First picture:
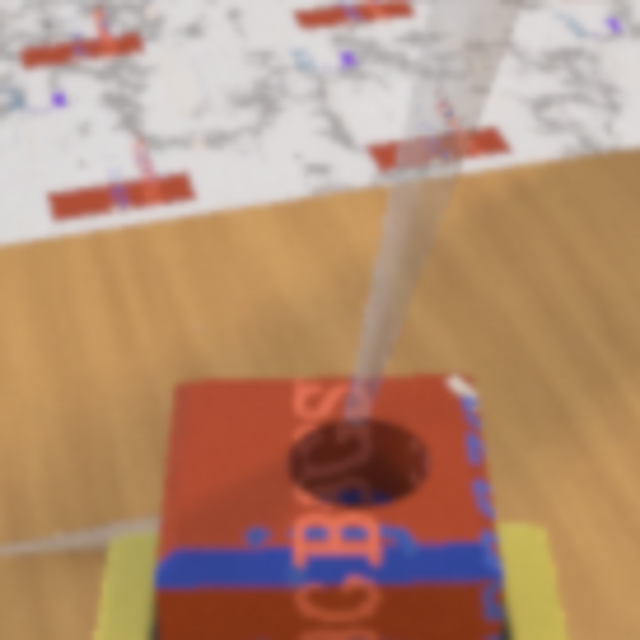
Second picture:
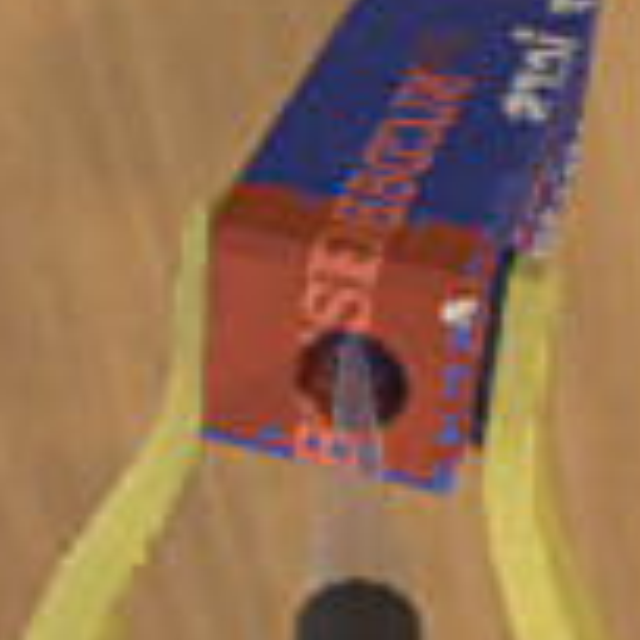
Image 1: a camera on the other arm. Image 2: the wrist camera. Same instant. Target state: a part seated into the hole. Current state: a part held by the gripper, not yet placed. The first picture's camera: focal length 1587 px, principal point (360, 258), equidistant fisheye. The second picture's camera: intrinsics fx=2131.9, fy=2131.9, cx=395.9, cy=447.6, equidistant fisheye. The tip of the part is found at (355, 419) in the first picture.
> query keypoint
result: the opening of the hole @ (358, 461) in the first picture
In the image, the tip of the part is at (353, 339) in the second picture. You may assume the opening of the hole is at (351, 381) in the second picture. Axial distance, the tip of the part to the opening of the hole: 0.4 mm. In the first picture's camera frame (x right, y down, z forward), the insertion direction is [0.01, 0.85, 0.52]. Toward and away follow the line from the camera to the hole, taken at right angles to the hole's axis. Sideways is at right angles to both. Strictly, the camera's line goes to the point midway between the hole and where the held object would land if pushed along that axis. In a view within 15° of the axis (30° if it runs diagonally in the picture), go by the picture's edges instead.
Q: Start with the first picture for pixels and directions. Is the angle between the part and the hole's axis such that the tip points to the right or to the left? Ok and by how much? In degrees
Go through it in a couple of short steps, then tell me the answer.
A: Tip at (355, 419)
30 mm back along its center line: (457, 63)
If it were straight, that would be at (351, 74)
The difference has a component of 108.4 px to the right
At about 14.04 px/mm, that's 108.4 / 14.04 = 7.7 mm
Its tail end leans asin(7.7 / 30) = 15° that way, so its tip points to the left
Answer: 15° left
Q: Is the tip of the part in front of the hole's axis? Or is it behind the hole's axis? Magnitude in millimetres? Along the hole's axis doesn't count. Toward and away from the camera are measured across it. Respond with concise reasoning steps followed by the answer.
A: The first picture: tip at (355, 419), hole at (358, 461)
The second picture: tip at (353, 339), hole at (351, 381)
Let g be the gap along the axis, d the offset away from the first picture's camera, and s the offset to the right in the first picture
s ≈ -0.3 mm
In the first picture it looks 3.4 mm out along the axis: 0.78 g + 0.63 d = 3.4
In the second picture it looks -3.4 mm out along the axis: 0.62 g - 0.76 d - 0.2 s = -3.4
Solving: g = 0.4 mm, d = 4.9 mm
Answer: 4.9 mm behind
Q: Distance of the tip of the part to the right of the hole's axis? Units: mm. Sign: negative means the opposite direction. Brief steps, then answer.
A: Tip at (355, 419), hole at (358, 461)
Gap along the axis ≈ 0.4 mm
Pushed straight in, it lands at (355, 422)
Its miss has a component of 3.3 px to the left
Scale that way ≈ 12.77 px/mm
Offset = 3.3 / 12.77 = 0.3 mm
Answer: -0.3
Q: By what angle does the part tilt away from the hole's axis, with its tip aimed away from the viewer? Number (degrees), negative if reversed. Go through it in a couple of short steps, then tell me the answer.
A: If it were straight, the part would be seen about 53° from end-on
It's seen about 63° from end-on
Its tail end leans 63 - 53 = 10° away from the viewer, so its tip points toward the viewer
Answer: -10
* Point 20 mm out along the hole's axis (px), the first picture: (356, 238)
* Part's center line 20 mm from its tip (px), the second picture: (354, 448)
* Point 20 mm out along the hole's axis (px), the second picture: (289, 511)
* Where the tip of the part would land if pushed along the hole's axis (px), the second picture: (354, 337)
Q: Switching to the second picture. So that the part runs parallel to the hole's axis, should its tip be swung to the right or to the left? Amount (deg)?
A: 12° right
